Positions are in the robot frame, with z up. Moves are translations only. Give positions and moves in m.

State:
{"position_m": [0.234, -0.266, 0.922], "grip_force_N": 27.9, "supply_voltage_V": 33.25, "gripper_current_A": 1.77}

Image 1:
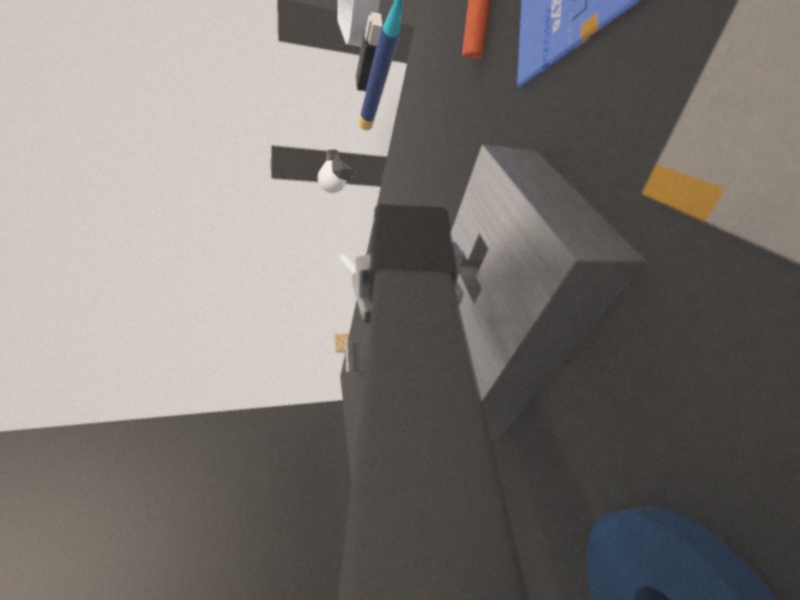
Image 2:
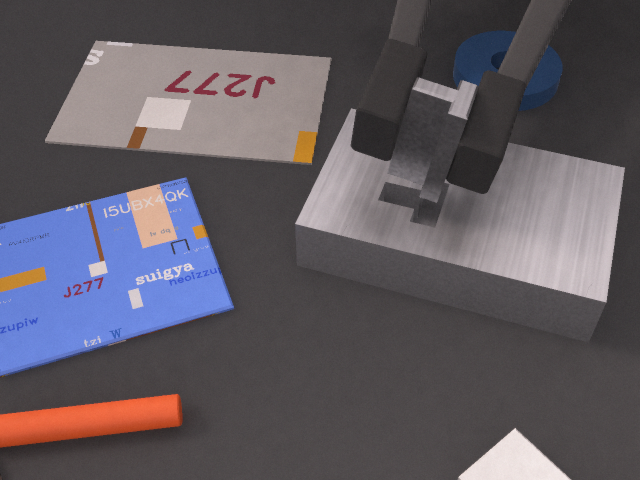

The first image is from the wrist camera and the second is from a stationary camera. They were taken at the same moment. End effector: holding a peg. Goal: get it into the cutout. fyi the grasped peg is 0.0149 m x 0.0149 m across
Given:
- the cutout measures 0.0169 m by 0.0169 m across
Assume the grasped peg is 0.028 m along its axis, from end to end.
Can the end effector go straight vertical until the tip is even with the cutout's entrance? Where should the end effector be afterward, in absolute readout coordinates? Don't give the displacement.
[0.234, -0.266, 0.916]
